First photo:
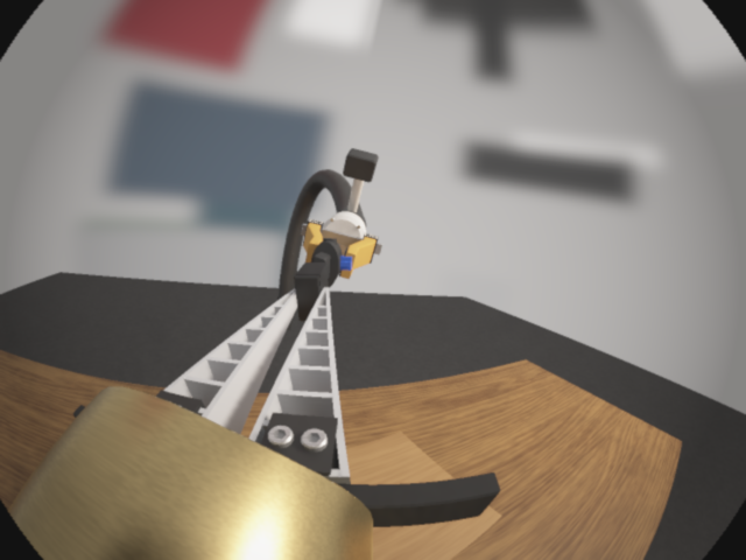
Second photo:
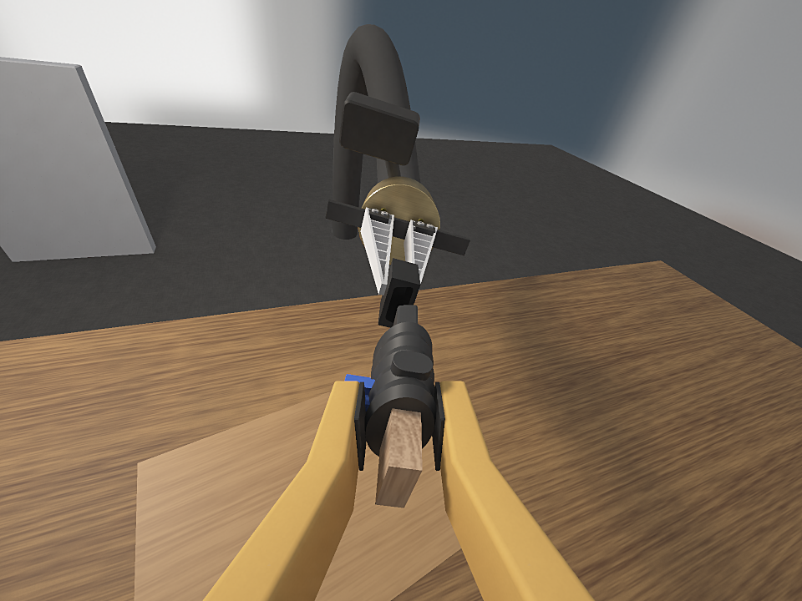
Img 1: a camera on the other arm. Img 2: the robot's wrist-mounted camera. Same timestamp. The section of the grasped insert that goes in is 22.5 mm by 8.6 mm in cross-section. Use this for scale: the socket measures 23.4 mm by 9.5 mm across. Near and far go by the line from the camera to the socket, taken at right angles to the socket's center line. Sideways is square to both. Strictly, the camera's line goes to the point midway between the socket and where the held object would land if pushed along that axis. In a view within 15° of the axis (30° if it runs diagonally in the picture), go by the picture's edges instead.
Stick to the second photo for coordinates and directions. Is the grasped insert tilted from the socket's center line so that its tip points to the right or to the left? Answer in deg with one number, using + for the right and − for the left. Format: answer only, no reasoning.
+2

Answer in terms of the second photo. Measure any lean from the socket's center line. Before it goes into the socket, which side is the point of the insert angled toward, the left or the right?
It's angled toward the right.

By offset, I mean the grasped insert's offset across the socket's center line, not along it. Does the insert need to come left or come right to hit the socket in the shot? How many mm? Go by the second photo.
Left, 2 mm

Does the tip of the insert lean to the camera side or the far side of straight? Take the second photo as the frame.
It leans to the camera side, by 7°.

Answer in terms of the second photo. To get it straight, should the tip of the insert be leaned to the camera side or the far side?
Lean it 7° to the far side.

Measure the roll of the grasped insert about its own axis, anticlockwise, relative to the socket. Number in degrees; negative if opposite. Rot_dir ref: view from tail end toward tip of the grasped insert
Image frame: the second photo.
+4

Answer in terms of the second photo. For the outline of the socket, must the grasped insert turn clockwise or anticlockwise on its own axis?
clockwise
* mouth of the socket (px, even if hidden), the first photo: [317, 283]
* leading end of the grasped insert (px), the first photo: [319, 271]
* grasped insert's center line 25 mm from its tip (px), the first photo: [325, 265]
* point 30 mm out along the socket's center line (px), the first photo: [324, 269]
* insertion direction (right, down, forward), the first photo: [0.00, 0.35, -0.94]
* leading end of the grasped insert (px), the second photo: [403, 321]
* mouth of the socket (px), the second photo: [398, 305]
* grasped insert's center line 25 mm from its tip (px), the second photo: [401, 362]
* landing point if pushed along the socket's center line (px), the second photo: [403, 303]
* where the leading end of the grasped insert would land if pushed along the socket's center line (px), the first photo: [314, 280]

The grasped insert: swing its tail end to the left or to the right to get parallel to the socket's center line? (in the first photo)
left
